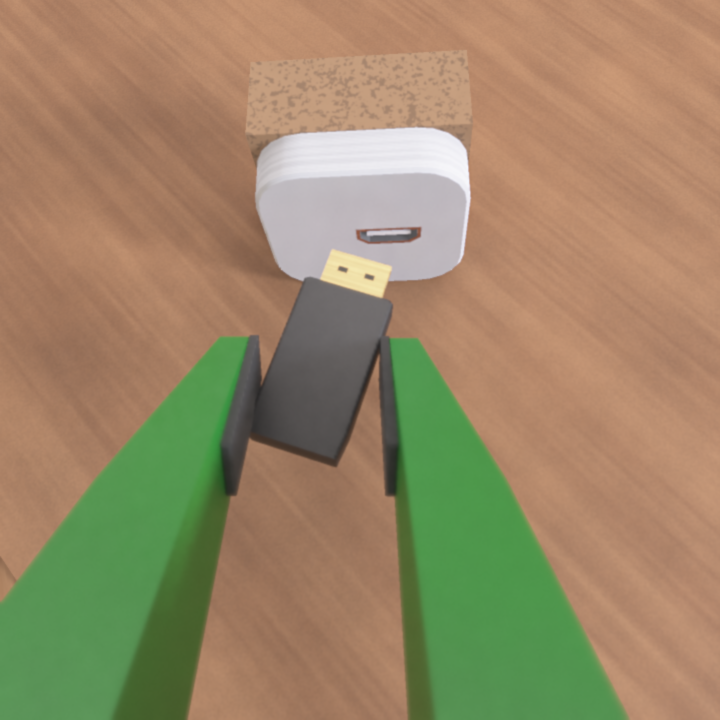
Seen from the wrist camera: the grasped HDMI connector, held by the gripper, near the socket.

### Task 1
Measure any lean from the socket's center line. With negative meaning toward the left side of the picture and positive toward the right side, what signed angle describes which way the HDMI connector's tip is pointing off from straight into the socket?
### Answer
+18°
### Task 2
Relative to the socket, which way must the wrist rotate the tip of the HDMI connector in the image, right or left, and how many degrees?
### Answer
Left, 18 degrees
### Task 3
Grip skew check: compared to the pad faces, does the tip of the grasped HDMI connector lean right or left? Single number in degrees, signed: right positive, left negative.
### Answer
18
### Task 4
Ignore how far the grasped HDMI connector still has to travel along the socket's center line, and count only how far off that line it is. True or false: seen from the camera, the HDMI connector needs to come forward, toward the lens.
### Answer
False
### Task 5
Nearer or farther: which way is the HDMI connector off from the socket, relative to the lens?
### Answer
Nearer
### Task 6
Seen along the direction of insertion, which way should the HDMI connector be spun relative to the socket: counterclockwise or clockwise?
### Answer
It should be spun counterclockwise.
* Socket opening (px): (388, 235)
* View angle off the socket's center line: 57°
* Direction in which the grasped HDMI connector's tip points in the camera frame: [0.31, -0.89, 0.35]
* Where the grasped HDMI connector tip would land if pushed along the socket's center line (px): (361, 199)
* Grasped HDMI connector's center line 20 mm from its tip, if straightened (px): (362, 342)
